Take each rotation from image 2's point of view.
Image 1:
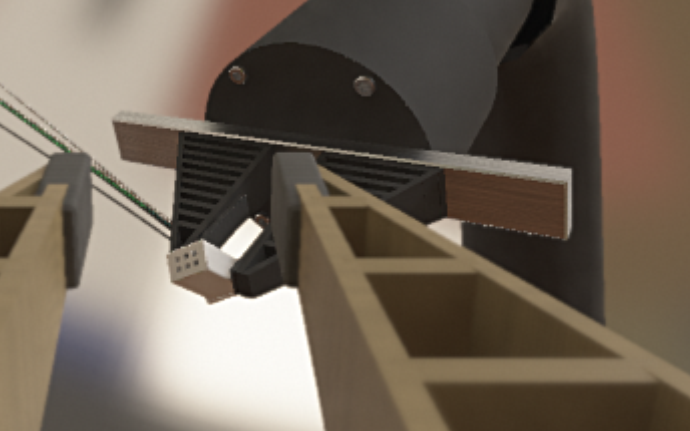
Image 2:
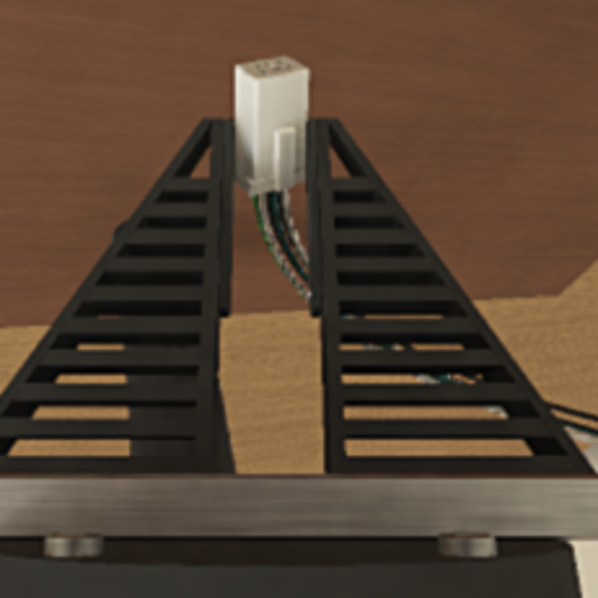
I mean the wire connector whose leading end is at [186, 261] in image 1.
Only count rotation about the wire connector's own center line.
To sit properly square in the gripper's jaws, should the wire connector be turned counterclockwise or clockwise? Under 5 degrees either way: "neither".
Clockwise
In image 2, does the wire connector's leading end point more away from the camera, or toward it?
Toward
